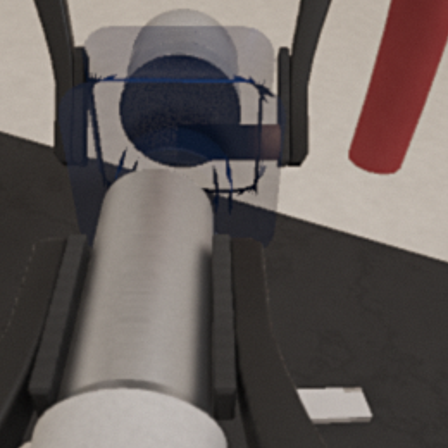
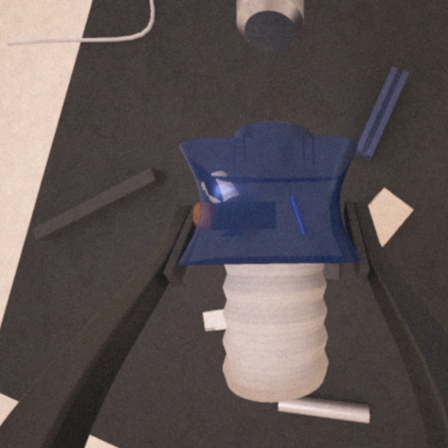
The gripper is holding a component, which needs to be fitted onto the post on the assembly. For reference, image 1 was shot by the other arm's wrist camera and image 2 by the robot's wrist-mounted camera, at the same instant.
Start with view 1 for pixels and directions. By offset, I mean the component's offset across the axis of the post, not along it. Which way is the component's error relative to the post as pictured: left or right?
Right
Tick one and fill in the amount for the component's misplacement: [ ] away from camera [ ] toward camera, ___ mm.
Away from camera, 14 mm
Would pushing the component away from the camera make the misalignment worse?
Yes
